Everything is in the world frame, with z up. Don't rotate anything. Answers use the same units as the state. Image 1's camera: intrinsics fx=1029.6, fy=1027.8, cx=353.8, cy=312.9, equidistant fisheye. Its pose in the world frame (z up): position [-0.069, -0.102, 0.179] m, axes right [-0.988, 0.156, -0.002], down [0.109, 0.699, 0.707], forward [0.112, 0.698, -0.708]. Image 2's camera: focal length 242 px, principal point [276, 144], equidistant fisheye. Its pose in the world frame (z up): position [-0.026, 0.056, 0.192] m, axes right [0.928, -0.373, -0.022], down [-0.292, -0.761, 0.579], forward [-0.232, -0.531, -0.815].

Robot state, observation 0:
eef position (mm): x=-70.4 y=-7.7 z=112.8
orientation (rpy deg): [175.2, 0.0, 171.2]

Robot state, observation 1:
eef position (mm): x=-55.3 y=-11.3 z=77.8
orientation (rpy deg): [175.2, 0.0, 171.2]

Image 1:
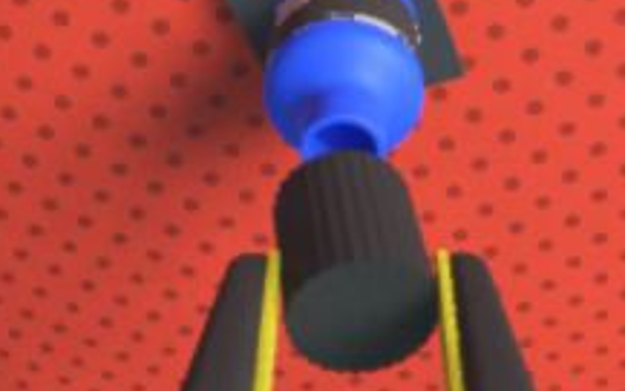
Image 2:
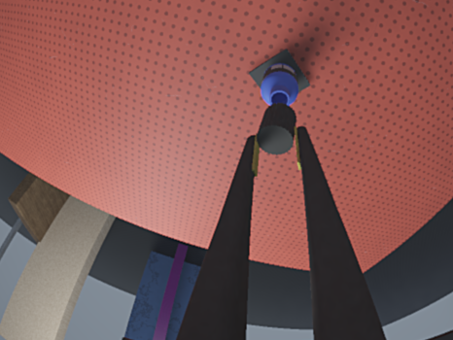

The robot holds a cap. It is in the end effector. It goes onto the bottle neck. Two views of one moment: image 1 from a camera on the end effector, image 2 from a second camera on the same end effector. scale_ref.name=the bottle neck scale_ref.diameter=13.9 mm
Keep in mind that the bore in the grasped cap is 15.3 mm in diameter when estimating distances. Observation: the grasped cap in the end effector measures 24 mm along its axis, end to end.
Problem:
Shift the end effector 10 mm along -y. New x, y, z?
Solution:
x=-55.3 y=-21.3 z=77.8
